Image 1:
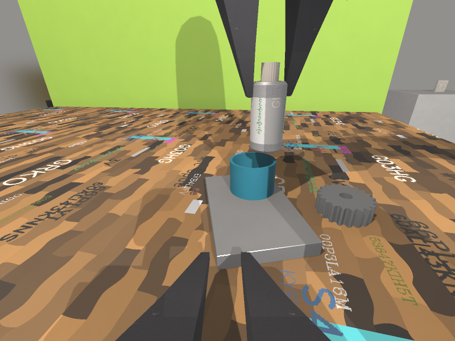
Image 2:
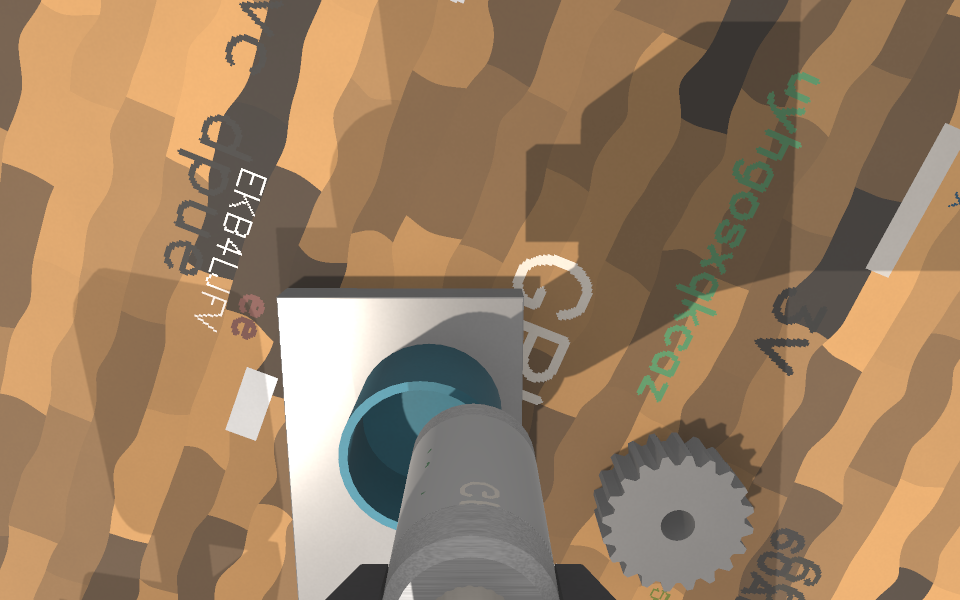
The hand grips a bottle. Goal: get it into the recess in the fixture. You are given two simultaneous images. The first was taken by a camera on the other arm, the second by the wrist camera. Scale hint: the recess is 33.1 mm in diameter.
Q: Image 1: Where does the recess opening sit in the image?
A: x=252, y=159
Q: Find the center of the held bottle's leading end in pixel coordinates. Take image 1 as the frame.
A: x=265, y=148
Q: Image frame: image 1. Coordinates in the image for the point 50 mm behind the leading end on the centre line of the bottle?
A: x=269, y=82
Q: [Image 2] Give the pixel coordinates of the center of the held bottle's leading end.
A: x=473, y=456
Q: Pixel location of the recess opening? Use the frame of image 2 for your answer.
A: x=421, y=460
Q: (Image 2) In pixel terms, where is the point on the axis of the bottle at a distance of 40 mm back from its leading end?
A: x=471, y=575
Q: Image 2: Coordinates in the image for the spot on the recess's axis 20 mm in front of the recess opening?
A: x=413, y=507
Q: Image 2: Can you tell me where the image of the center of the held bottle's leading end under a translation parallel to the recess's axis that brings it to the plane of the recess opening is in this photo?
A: x=473, y=442
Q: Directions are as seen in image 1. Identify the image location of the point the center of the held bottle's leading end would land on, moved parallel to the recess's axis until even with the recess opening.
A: x=264, y=156
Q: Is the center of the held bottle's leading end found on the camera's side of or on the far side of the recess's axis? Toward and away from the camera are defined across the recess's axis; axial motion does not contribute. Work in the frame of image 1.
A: far side
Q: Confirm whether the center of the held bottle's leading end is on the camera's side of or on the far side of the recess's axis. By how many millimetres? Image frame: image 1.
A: far side, 7.7 mm
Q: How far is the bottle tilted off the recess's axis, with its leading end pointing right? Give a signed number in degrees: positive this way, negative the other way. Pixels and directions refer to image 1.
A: 0.0
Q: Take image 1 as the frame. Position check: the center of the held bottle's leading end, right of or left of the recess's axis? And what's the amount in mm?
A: right, 9.7 mm
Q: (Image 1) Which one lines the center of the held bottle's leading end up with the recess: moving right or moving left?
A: left
